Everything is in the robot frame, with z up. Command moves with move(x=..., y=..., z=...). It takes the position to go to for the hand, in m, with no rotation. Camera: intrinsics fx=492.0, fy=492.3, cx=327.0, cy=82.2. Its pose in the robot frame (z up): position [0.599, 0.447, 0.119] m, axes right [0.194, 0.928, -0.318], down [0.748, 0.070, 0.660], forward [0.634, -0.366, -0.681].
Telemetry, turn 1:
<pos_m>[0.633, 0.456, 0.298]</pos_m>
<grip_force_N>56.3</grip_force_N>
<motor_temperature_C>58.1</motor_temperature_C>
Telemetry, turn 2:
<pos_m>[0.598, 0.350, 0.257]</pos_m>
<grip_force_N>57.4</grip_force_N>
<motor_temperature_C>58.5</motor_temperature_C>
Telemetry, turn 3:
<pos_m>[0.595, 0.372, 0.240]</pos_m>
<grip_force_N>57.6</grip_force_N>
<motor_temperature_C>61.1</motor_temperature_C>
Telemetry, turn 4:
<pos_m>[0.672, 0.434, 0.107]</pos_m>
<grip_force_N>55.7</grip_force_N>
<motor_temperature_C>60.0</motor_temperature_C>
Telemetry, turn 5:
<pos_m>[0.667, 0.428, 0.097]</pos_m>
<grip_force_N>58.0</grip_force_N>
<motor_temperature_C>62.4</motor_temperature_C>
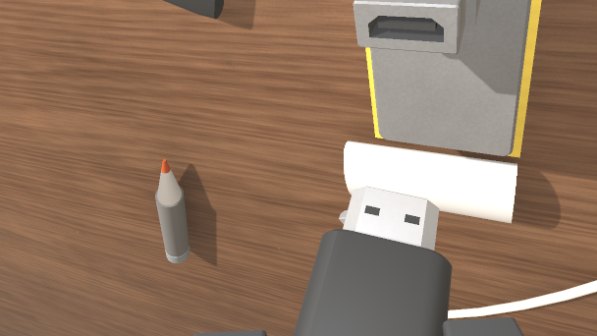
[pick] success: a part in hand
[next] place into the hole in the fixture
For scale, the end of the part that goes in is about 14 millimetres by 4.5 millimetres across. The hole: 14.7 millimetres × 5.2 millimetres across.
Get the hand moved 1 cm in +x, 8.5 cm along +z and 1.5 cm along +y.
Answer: move(x=0.677, y=0.443, z=0.182)
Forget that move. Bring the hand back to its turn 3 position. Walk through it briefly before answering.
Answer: Now at [0.667, 0.428, 0.097]
Move by [-0.072, -0.056, 0.143]
x: 0.667 - 0.072 = 0.595
y: 0.428 - 0.056 = 0.372
z: 0.097 + 0.143 = 0.240
Final answer: move(x=0.595, y=0.372, z=0.240)
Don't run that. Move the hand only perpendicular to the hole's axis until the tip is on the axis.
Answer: move(x=0.653, y=0.424, z=0.096)
